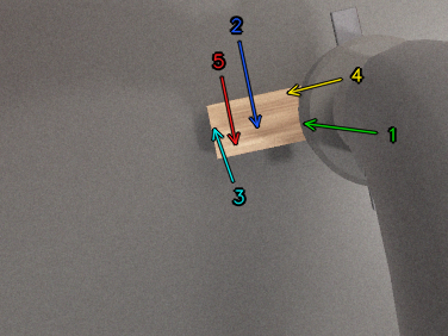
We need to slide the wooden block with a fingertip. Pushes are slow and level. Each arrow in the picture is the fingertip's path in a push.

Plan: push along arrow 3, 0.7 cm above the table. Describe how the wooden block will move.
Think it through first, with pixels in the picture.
The push goes from (233, 181) to (214, 129).
In the picture, it goes mostly up.
The center of mass is at (266, 119).
The push's line passes left of the center of mass.
Pushing up, left of the center of mass, turns it clockwise.
Answer: It slides, and turns clockwise by about 30° (seen from above).
